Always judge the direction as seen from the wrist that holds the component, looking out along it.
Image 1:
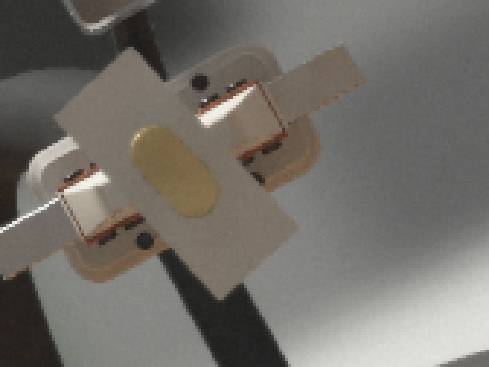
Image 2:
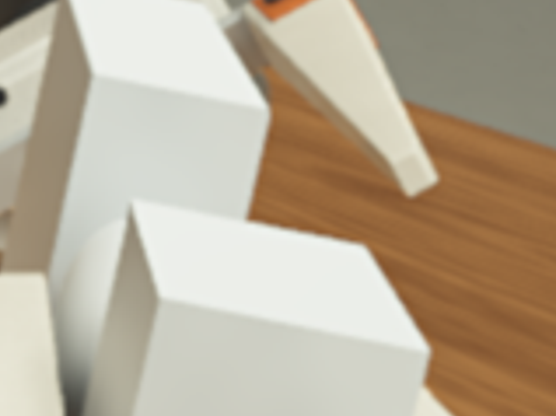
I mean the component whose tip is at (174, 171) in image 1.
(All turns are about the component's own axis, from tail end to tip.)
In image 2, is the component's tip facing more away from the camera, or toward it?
Away
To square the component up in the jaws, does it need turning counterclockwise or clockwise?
Counterclockwise
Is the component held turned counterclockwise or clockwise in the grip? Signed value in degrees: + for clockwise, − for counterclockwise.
14
